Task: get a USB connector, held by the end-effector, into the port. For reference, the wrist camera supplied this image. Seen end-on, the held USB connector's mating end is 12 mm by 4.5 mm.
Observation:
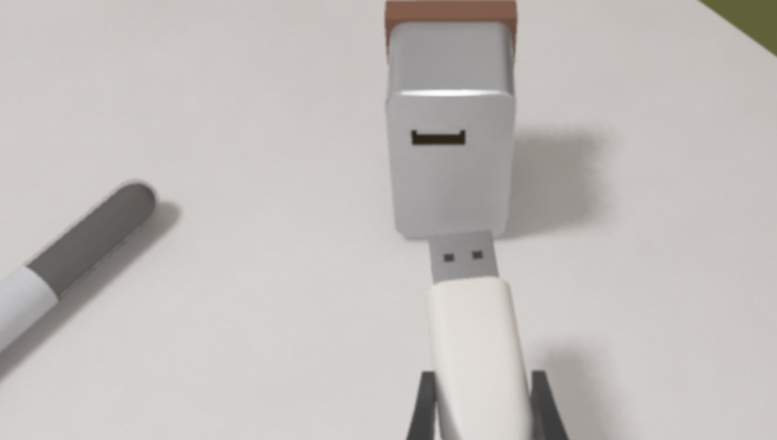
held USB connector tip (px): x=459, y=239
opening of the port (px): x=438, y=137
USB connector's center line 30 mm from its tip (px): x=480, y=379
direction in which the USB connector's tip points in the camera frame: [-0.10, -0.80, 0.59]
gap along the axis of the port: 3.57 cm
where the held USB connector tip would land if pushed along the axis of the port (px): x=458, y=113

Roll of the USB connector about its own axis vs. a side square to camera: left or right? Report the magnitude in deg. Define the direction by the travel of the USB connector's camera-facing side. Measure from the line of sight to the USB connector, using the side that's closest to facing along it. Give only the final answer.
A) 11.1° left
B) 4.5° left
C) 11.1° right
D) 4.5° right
D

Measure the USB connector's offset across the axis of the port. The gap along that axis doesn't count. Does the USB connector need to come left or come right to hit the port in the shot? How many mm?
Left, 4.5 mm

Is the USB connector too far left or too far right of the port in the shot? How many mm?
Right, 4.5 mm

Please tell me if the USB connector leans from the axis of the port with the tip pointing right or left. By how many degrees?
left, 6.5°

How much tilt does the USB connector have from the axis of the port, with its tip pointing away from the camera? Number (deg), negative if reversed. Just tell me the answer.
-3.3

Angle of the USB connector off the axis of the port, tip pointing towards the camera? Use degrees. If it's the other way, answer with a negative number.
3.3

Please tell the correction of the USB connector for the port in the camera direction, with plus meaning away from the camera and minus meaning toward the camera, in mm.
+7.1 mm

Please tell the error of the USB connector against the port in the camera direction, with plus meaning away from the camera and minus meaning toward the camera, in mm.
-7.1 mm
